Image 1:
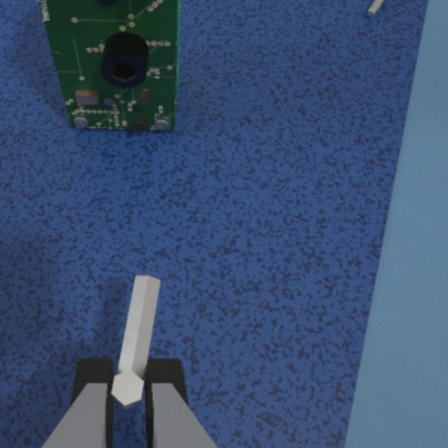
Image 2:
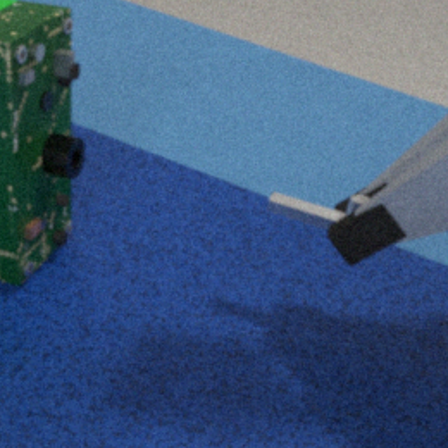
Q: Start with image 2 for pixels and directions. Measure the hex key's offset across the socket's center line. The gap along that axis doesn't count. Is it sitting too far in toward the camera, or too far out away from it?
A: Too far out away from it
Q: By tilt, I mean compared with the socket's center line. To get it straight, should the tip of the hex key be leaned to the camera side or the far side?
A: Lean it 4° to the camera side.
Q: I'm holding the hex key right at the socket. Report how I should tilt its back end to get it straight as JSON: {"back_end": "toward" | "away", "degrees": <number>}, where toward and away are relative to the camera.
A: {"back_end": "away", "degrees": 4}
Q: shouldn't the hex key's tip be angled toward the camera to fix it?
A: yes
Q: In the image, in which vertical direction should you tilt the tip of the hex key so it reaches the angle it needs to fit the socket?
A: Down
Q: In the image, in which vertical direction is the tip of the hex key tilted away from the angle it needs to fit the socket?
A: Up
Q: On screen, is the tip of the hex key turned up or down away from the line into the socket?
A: up
